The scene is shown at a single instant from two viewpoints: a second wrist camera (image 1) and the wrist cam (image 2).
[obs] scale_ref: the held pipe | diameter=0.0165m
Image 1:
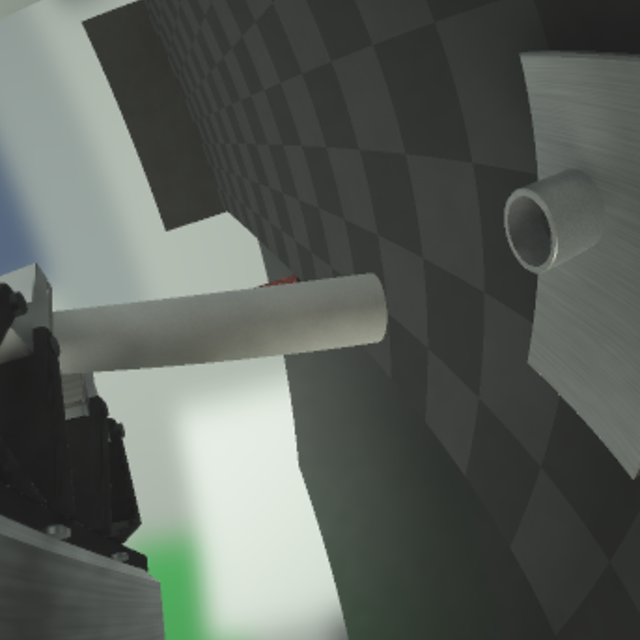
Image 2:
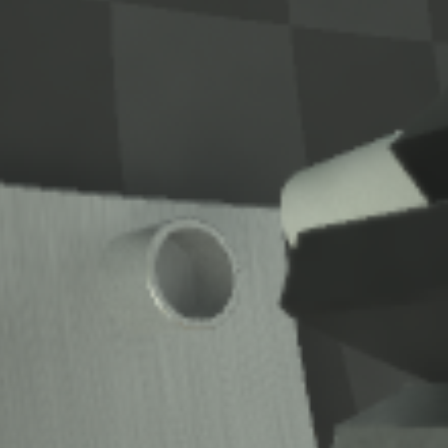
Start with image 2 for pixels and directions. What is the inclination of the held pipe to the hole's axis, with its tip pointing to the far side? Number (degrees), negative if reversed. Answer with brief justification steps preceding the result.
If it were straight, the held pipe would be seen about 37° from end-on
It's seen about 47° from end-on
Its tail end leans 47 - 37 = 10° to the far side, so its tip points to the near side
Answer: -10
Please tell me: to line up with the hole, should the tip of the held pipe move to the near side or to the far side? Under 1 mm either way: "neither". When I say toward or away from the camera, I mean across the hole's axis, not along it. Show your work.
Image 2: tip at [319, 221], hole at [195, 273]
Image 1: tip at [374, 307], hole at [528, 231]
Let g be the gap along the axis, d the offset away from image 2's camera, and s the offset downward in image 2
s ≈ -4.3 mm
In image 2 it looks 21.6 mm out along the axis: 0.49 g + 0.87 d + 0.02 s = 21.6
In image 1 it looks 42.8 mm out along the axis: 0.73 g - 0.25 d - 0.64 s = 42.8
Solving: g = 53.1 mm, d = -5.0 mm
Answer: Far side
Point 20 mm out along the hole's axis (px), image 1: [481, 252]
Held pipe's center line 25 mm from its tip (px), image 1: [279, 320]
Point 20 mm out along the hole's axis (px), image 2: [244, 264]
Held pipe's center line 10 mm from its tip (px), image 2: [362, 206]
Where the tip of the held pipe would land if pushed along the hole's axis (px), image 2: [169, 255]
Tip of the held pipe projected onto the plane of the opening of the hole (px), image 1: [521, 247]
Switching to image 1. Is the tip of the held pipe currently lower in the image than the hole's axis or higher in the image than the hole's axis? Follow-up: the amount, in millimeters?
2.9 mm lower
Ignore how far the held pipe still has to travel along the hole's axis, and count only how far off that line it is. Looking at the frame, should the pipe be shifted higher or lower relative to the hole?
Higher
